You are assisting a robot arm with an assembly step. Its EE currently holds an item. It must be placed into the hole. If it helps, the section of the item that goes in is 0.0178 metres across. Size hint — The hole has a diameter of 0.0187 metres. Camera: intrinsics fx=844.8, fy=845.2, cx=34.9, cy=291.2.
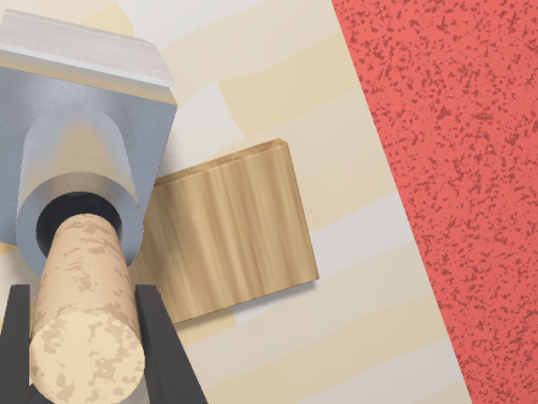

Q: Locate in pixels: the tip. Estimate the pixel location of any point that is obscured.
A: (85, 243)

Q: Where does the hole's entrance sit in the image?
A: (79, 232)

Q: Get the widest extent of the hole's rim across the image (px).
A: 87

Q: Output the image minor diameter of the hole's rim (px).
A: 79

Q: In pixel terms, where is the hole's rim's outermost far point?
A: (82, 271)

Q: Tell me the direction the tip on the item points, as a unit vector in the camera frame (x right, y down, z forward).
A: [0.05, -0.47, 0.88]

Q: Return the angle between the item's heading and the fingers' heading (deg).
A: 3

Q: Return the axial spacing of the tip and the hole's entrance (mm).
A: 6

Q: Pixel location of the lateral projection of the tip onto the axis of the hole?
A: (80, 244)

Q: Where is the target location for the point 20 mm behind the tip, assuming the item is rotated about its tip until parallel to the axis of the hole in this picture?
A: (89, 288)

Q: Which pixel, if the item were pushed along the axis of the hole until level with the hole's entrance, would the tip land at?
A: (84, 231)

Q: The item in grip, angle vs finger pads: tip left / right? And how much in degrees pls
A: 3 deg right

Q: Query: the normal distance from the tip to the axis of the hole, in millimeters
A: 1
